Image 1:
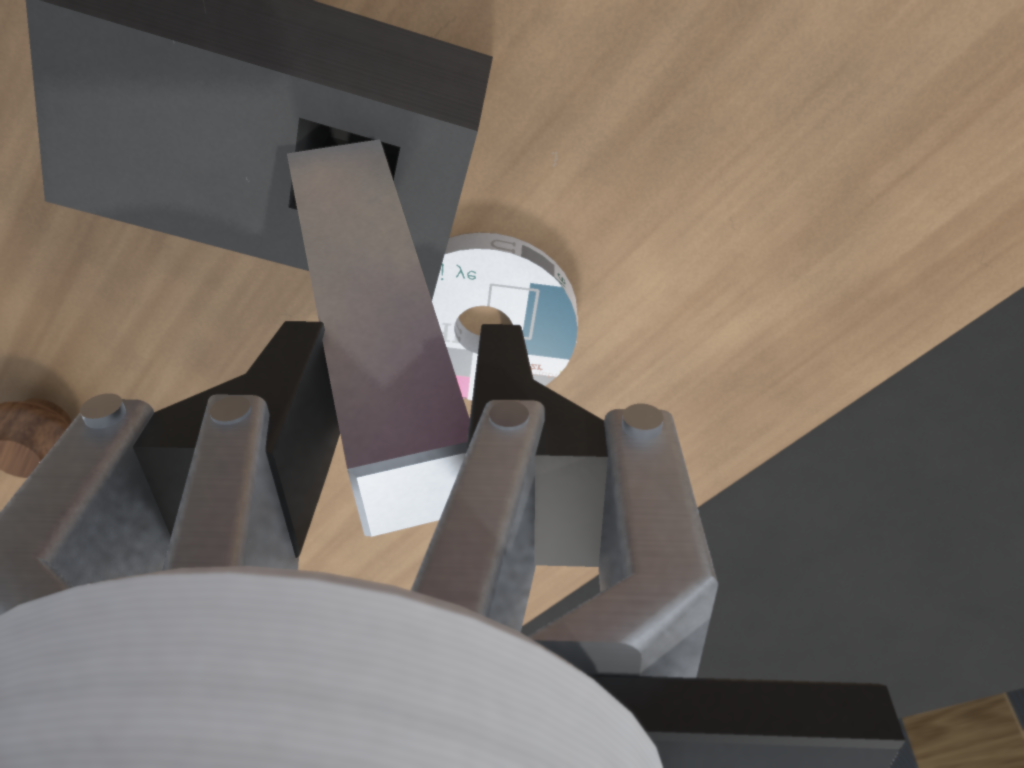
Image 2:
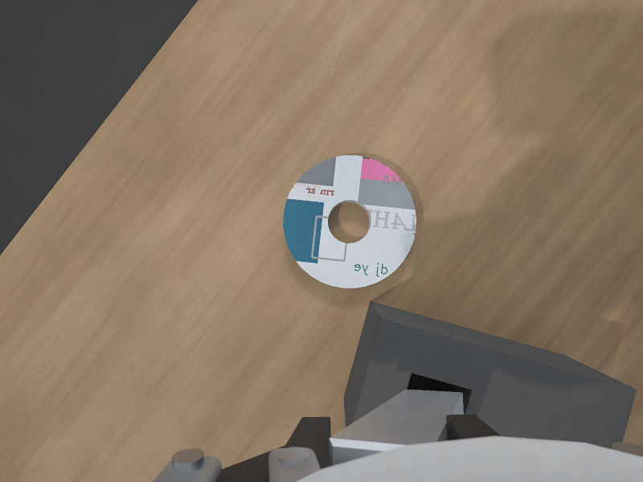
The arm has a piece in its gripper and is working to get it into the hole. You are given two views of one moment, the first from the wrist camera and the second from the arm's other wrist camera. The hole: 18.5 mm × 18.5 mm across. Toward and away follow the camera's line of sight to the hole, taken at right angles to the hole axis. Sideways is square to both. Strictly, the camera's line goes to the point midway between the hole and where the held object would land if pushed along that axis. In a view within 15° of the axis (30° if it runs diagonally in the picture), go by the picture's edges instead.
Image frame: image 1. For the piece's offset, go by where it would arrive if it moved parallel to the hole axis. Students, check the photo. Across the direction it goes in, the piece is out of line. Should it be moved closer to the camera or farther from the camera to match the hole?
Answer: Farther
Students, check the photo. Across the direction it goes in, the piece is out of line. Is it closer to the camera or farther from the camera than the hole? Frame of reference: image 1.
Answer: Closer
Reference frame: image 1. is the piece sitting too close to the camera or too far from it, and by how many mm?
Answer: too close to the camera, 1.1 mm
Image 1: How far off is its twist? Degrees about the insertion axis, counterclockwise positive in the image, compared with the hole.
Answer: +17
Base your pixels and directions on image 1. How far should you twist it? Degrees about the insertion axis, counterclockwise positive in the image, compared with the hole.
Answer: -17
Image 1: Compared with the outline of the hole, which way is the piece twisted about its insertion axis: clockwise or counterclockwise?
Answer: It's twisted counterclockwise.
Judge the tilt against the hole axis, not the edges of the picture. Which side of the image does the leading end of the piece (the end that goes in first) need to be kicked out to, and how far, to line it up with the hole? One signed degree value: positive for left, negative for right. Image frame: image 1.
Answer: -22°
